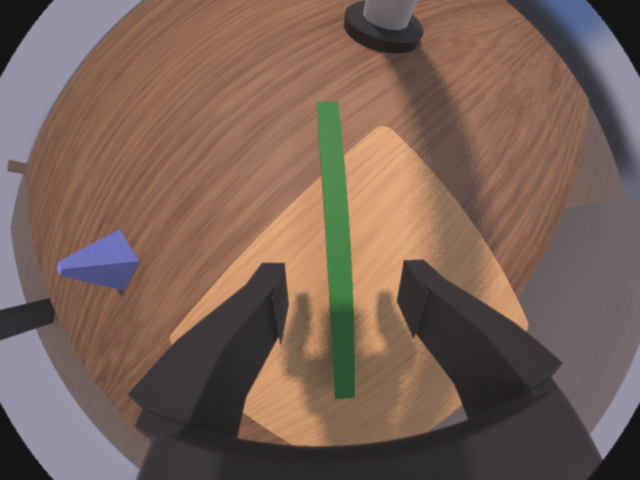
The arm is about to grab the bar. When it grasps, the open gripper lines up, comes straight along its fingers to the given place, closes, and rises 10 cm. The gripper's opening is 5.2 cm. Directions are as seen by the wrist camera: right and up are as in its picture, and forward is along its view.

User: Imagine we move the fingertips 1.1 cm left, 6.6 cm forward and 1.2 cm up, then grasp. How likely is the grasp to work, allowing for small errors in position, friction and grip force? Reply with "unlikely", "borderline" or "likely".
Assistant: likely
